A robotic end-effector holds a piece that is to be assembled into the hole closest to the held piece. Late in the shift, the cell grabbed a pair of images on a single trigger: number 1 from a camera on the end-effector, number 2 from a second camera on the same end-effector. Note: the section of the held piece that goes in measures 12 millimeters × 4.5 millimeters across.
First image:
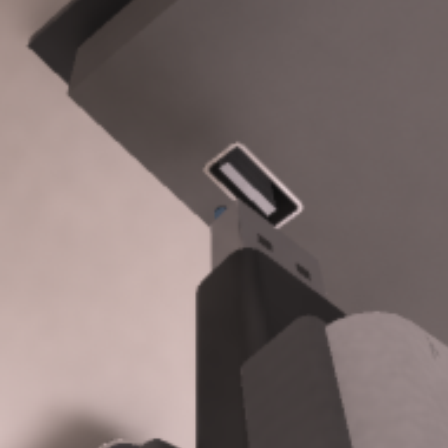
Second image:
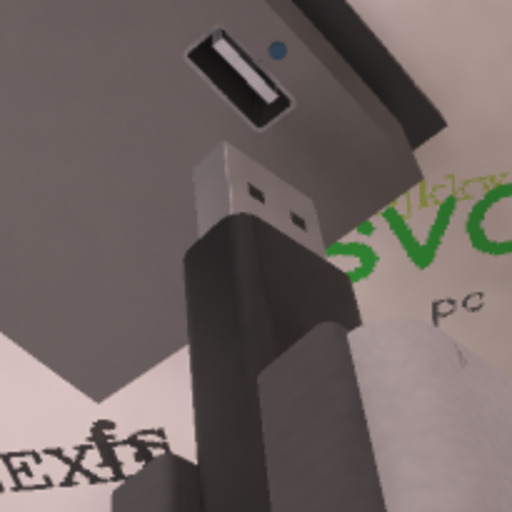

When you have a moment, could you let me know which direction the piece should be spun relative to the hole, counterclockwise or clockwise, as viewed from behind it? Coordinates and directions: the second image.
Clockwise
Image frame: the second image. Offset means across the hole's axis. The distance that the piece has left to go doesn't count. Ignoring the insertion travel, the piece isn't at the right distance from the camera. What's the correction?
Bring it closer to the camera.
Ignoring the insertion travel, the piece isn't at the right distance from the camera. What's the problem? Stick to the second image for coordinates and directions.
It's too far from the camera.
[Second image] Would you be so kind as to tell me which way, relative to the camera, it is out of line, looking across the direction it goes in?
Away from the camera
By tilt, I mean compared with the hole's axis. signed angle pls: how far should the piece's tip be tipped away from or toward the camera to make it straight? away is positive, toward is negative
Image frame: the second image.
+6°
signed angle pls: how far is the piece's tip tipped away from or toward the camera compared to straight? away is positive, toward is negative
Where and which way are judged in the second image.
-6°
